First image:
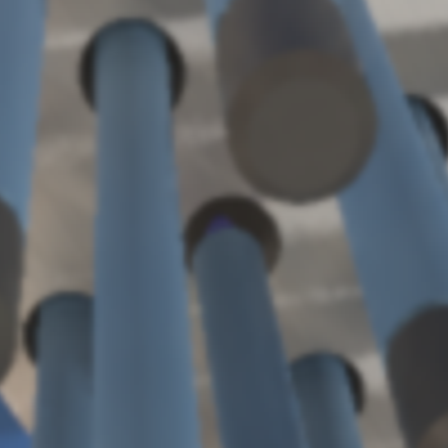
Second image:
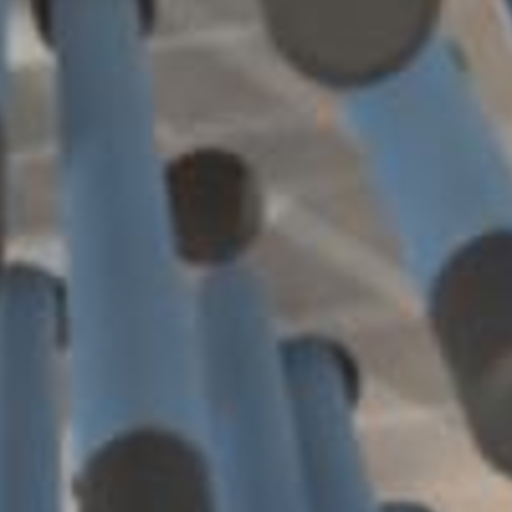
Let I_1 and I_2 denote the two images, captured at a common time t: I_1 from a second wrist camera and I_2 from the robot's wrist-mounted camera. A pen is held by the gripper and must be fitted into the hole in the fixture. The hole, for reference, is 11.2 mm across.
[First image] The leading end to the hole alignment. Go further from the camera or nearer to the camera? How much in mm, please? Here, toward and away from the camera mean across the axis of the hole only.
Further, 4 mm
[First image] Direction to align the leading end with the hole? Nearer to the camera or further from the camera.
Further
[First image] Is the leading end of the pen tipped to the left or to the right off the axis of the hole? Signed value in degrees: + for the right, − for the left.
-1
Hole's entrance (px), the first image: (231, 245)
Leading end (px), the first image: (218, 215)
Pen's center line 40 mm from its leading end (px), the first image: (252, 387)
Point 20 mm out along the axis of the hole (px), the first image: (241, 321)
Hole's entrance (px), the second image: (206, 208)
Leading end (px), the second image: (222, 253)
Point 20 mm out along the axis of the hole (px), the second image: (223, 292)
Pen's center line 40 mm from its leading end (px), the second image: (247, 433)
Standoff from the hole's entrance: 1 mm
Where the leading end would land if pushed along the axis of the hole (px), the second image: (221, 248)
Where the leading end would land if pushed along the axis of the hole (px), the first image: (218, 211)
